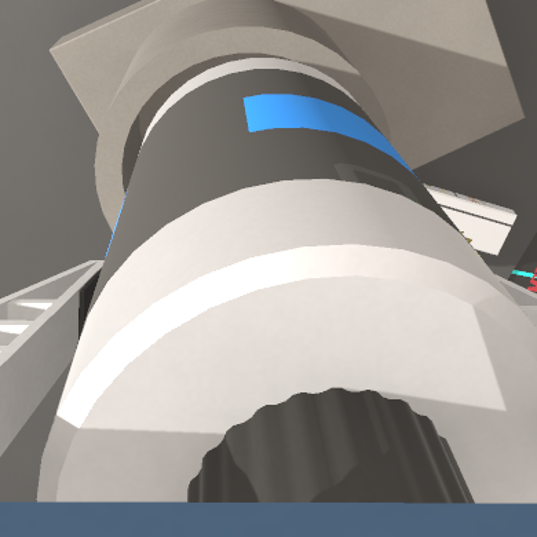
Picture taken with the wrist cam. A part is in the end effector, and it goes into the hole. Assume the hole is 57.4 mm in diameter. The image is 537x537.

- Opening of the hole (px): (248, 172)
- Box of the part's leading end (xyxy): [148, 64, 368, 270]
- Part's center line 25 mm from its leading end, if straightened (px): (270, 227)
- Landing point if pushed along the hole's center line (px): (260, 167)

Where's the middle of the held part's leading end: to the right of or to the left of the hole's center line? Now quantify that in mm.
2.7 mm right

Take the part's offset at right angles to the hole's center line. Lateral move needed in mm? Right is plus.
-2.7 mm

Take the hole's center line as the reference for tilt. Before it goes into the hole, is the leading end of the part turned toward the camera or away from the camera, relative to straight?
away

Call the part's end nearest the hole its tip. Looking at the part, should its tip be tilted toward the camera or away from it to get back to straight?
toward

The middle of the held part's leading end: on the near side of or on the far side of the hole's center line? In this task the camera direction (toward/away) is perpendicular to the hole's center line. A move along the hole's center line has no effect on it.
Near side
